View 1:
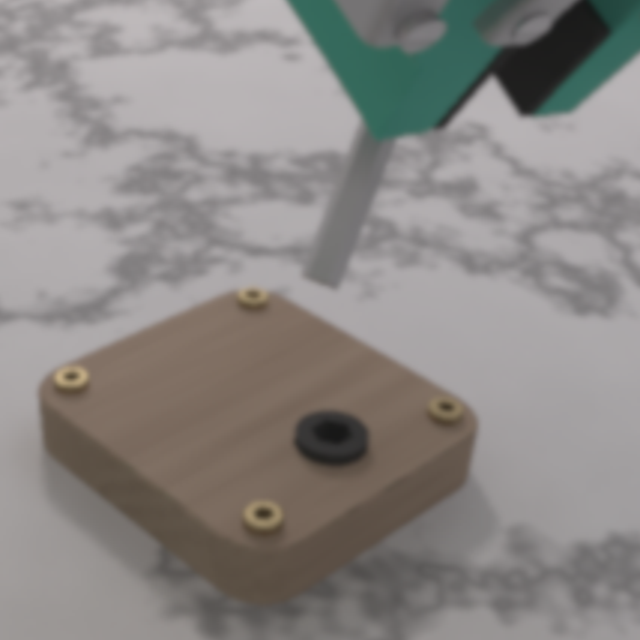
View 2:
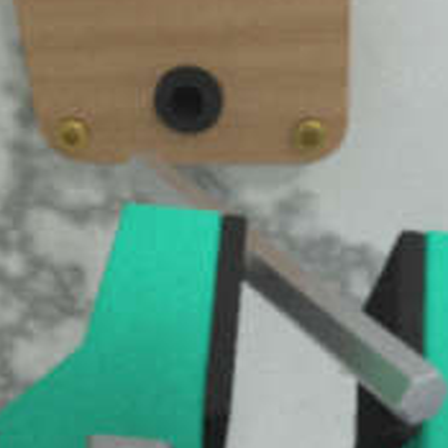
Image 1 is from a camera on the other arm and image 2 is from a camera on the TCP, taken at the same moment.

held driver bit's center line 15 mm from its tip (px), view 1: [363, 168]
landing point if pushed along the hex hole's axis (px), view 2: [169, 88]
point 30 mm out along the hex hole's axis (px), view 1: [352, 227]
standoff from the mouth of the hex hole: 22.1 mm
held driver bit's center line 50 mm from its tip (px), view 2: [377, 359]
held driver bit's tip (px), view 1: [318, 283]
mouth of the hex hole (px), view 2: [187, 103]
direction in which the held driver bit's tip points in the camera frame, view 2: [-0.45, -0.39, 0.81]

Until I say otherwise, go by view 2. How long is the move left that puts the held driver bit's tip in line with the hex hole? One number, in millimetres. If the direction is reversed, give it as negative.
-3.1

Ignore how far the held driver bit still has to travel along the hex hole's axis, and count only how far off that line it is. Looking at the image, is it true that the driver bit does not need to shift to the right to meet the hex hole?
No

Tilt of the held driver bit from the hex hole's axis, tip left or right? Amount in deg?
left, 28 degrees

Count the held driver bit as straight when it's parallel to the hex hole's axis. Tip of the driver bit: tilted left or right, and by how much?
Left by 28°
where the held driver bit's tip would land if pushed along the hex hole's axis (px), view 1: [306, 430]

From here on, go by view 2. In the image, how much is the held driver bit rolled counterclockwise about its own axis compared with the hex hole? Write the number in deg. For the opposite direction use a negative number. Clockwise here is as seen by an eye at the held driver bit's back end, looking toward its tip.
-1
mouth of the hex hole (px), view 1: [332, 432]
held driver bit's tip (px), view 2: [141, 168]

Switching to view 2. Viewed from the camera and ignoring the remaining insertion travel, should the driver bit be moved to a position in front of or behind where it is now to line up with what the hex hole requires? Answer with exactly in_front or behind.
behind

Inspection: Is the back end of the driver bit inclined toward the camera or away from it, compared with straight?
The back end is inclined 21° toward the camera.

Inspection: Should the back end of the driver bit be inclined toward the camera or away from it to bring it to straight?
The back end should be inclined 21° away from the camera.
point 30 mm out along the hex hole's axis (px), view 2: [151, 219]

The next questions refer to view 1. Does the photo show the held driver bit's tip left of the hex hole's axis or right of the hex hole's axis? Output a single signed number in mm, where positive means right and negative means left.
-3.4
